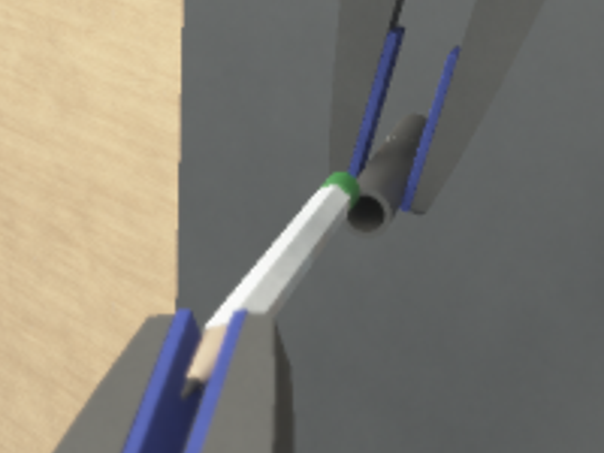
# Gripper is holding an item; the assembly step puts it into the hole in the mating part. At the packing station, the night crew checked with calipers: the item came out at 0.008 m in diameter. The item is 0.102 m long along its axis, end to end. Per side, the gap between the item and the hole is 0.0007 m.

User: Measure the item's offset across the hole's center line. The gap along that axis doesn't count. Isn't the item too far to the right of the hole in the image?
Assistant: No

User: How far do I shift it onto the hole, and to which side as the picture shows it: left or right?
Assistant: 1.5 mm to the right

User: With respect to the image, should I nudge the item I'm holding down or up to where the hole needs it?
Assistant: down

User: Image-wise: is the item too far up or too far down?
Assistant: Too far up
